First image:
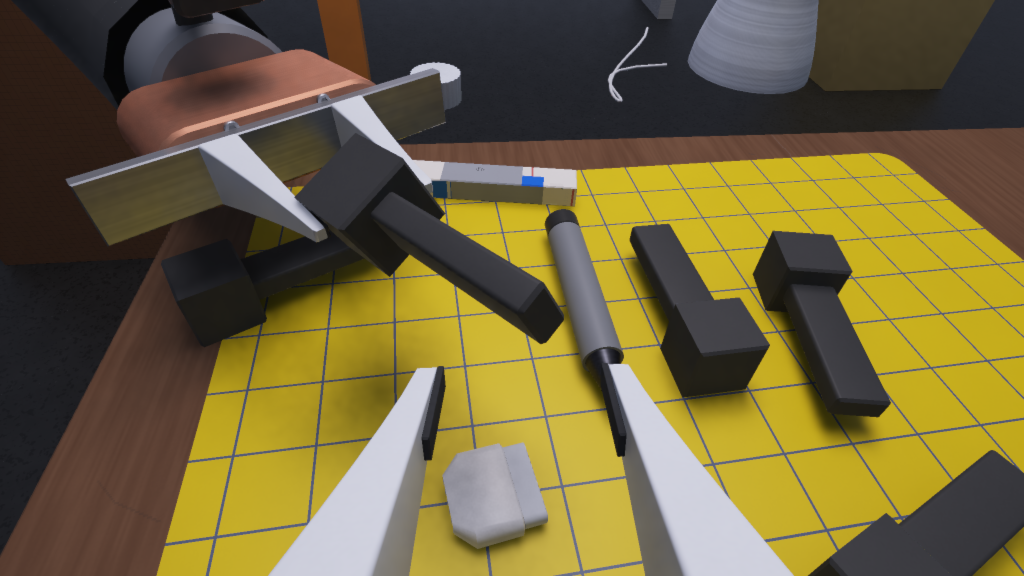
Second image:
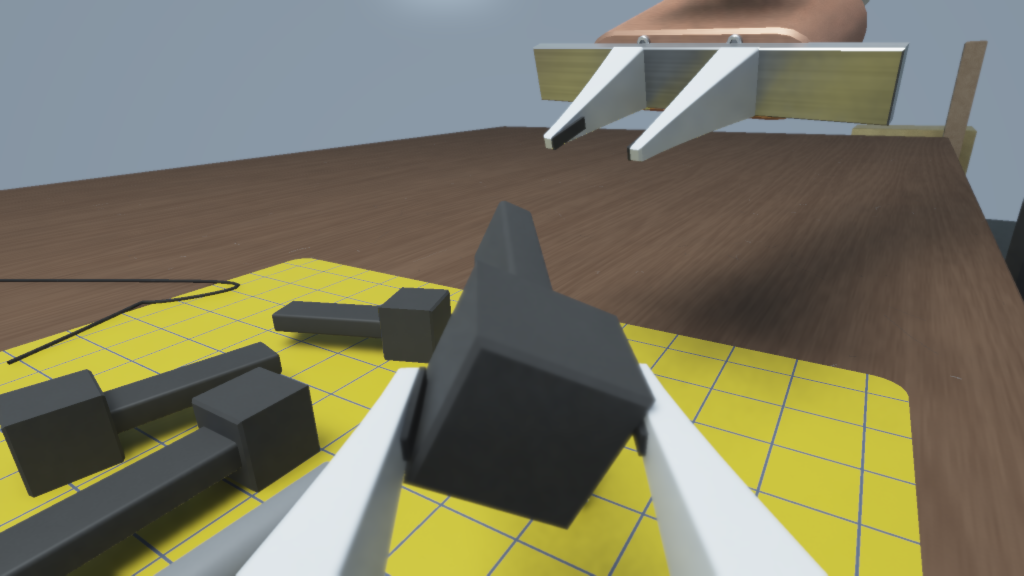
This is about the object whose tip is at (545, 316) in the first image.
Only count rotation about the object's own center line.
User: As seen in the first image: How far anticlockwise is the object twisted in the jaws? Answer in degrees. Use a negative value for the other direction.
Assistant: 26
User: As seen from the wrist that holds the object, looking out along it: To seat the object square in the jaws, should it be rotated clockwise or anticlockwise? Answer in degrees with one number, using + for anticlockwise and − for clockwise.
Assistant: 26
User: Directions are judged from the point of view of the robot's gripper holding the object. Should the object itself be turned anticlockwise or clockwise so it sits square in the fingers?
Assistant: anticlockwise
